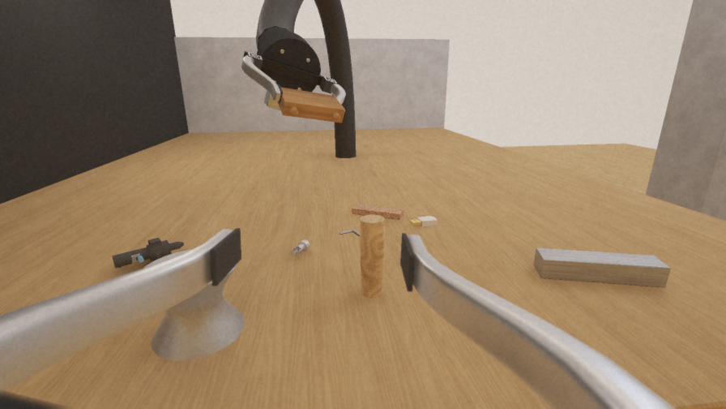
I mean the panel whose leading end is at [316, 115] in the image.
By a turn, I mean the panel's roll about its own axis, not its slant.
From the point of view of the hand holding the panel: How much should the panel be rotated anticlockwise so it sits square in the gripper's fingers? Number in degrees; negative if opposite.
7
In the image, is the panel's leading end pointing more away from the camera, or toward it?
toward
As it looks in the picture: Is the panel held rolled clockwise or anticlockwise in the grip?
anticlockwise
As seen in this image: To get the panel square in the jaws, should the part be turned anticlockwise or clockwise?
clockwise
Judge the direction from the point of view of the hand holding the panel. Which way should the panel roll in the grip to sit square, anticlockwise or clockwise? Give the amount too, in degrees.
anticlockwise, 7°
